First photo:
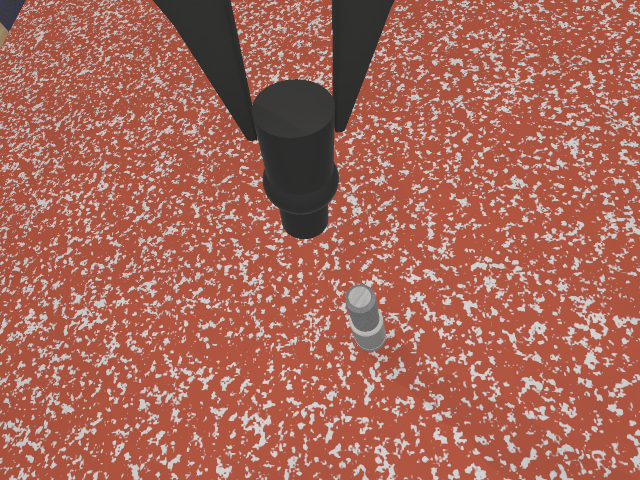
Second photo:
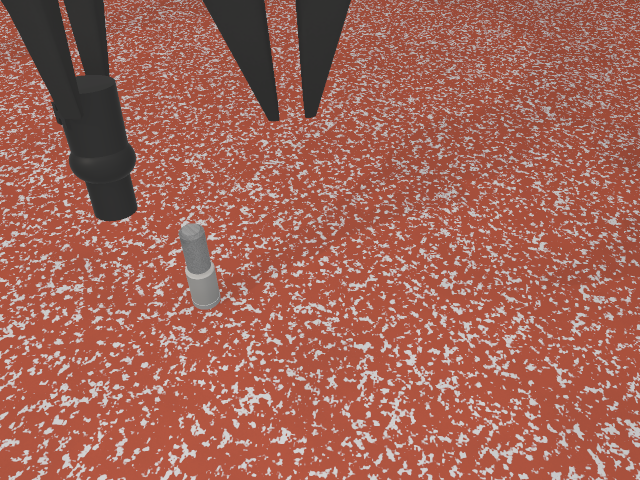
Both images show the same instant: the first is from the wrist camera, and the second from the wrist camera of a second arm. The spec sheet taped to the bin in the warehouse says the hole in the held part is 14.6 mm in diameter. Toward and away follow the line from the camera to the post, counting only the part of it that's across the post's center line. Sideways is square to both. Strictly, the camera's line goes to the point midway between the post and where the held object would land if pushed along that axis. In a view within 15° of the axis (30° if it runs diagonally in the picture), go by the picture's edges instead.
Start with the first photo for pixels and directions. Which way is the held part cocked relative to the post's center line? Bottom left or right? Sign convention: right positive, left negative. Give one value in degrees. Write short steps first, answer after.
Bottom at (305, 219)
50 mm back along its center line: (296, 138)
If it were straight, that would be at (274, 142)
The difference has a component of 22.2 px right
At about 2.93 px/mm, that's 22.2 / 2.93 = 7.6 mm
Its back end leans asin(7.6 / 50) = 9° that way, so its bottom points left
So: -9

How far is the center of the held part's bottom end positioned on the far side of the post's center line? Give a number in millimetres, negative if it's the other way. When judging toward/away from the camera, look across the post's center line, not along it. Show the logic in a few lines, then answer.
The first photo: bottom at (305, 219), post at (359, 296)
The second photo: bottom at (116, 210), post at (190, 229)
Let g be the gap along the axis, d the offset away from the first photo's camera, and s the offset to the right in the first photo
s ≈ -11.8 mm
In the first photo it looks 38.6 mm out along the axis: 0.38 g + 0.92 d + 0.07 s = 38.6
In the second photo it looks 16.8 mm out along the axis: 0.76 g + 0.13 d + 0.64 s = 16.8
Solving: g = 26.6 mm, d = 31.9 mm
So: 31.9

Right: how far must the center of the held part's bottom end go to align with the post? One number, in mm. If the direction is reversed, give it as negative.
11.8
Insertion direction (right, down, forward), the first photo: [0.18, 0.48, 0.86]
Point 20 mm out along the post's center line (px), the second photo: (184, 201)
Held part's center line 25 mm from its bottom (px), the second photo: (104, 165)
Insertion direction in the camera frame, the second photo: [-0.01, 0.72, 0.69]
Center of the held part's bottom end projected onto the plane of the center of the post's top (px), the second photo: (129, 248)
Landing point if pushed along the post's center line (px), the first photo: (316, 247)

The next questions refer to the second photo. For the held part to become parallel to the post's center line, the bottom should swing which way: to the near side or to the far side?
Far side

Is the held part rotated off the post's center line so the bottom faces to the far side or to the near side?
Near side
